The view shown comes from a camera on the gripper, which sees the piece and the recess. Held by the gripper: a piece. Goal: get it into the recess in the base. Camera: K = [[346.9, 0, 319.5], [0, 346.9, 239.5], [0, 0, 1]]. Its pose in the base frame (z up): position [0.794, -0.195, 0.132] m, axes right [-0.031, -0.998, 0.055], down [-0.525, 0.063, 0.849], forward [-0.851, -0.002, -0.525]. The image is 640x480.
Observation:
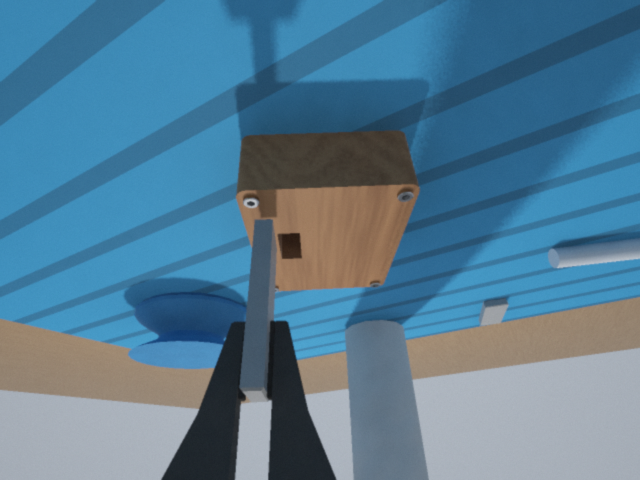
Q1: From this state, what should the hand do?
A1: Move the piece 10.1 mm right and 25.3 mm to the far side. Then guide it straight in.
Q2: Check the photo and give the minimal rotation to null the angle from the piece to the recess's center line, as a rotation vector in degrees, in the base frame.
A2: [1, -2, 0]
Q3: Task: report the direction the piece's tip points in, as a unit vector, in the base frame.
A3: [-0.03, -0.02, -1.00]
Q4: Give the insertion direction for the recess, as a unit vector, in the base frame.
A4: [0.00, 0.00, -1.00]
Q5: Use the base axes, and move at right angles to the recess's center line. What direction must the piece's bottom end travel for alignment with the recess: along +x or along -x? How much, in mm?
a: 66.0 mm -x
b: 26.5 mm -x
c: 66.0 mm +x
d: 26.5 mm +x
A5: b
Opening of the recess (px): [290, 246]
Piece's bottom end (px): [266, 233]
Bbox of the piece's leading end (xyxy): [257, 219, 274, 246]
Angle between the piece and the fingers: 0°
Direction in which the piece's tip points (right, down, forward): [-0.03, -0.83, 0.55]
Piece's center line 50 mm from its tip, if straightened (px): [262, 366]
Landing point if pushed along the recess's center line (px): [267, 214]
